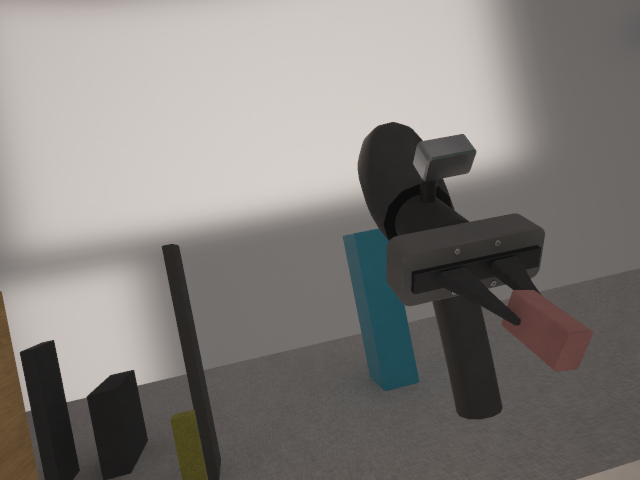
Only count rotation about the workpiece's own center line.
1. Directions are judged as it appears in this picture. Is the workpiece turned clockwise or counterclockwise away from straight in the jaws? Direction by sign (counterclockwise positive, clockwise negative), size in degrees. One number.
-14
